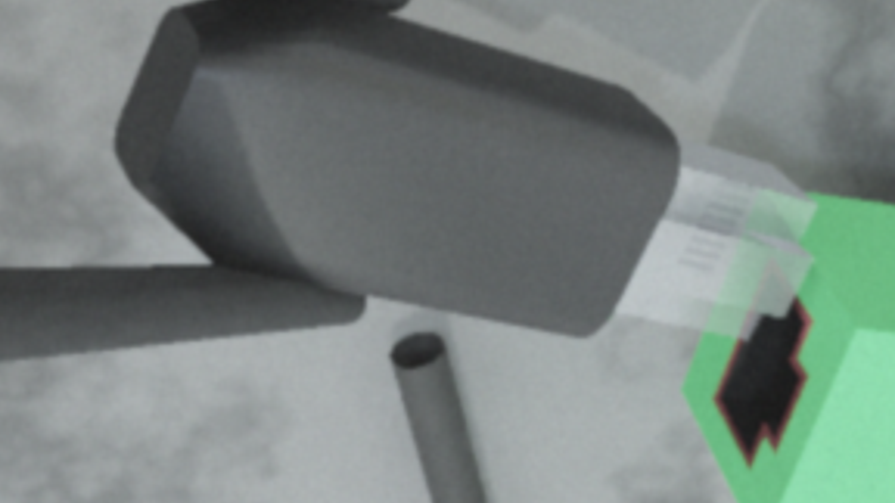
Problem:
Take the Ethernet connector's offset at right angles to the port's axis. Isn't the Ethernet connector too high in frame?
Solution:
Yes

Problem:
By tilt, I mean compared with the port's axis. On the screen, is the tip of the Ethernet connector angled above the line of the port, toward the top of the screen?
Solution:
No

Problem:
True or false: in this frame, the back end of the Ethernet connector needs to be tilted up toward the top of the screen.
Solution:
False

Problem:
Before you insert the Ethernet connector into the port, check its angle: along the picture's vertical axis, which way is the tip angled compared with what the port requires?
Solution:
Down

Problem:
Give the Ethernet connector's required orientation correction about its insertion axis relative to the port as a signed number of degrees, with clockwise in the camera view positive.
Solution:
6°

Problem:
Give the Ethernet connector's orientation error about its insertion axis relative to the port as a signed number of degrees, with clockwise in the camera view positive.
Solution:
-6°

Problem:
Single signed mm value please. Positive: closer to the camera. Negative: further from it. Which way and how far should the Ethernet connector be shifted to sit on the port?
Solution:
-1

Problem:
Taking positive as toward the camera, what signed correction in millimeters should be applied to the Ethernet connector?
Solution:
-1 mm

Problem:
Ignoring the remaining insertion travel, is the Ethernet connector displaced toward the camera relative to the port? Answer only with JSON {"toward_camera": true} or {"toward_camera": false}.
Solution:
{"toward_camera": true}

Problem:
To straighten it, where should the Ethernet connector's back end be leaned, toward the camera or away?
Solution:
It should be leaned away from the camera.
